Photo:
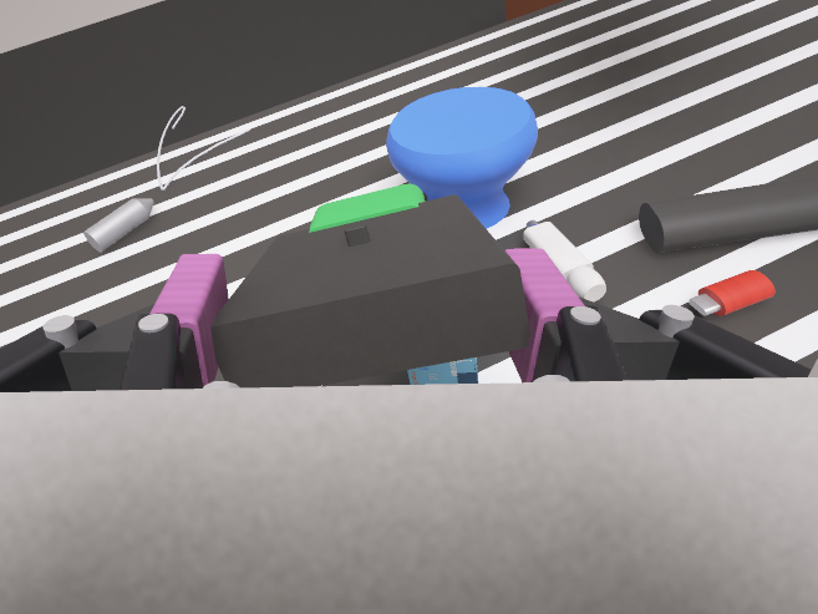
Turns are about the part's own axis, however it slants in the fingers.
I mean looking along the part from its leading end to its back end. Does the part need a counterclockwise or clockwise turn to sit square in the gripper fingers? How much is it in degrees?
15° counterclockwise
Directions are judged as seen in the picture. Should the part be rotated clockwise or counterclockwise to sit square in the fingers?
clockwise
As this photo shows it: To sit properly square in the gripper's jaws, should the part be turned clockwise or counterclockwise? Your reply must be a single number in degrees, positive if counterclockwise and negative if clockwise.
-15
